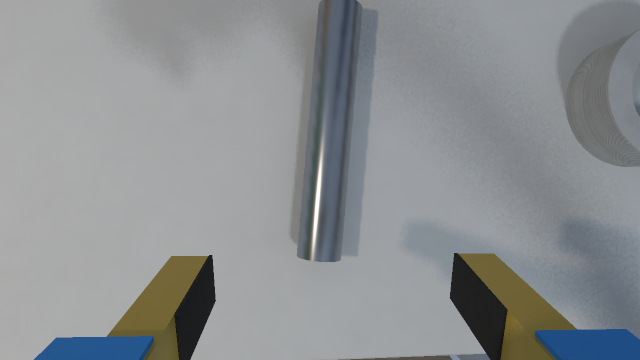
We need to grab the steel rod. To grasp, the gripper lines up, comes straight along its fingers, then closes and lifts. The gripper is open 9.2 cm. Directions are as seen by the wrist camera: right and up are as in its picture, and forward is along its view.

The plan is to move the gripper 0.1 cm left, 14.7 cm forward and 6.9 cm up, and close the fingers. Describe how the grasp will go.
It slips out of the fingers as they lift.
